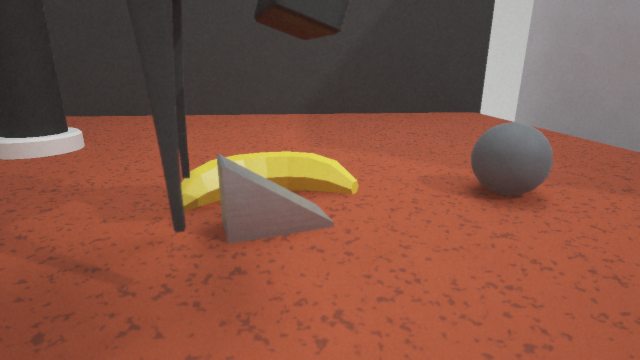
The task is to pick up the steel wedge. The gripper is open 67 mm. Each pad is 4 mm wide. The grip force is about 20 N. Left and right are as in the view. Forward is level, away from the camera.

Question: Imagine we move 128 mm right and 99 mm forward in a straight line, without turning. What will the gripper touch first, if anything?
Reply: The steel wedge
